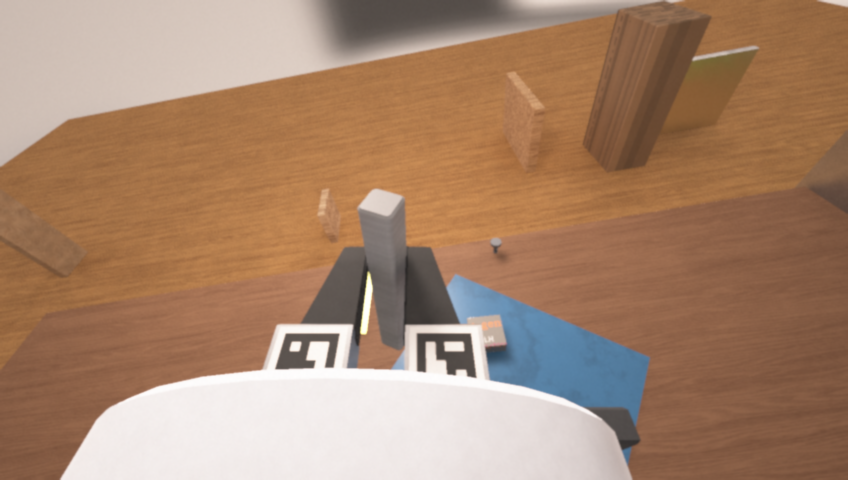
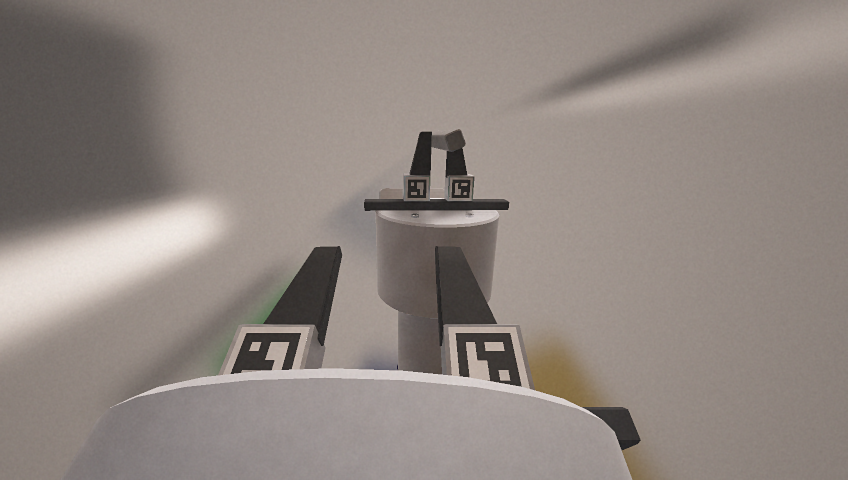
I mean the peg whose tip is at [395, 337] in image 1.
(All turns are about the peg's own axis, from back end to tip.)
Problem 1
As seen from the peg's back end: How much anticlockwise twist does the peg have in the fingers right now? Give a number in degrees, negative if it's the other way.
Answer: -23.2

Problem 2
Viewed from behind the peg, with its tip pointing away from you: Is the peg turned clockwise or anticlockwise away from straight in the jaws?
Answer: Clockwise
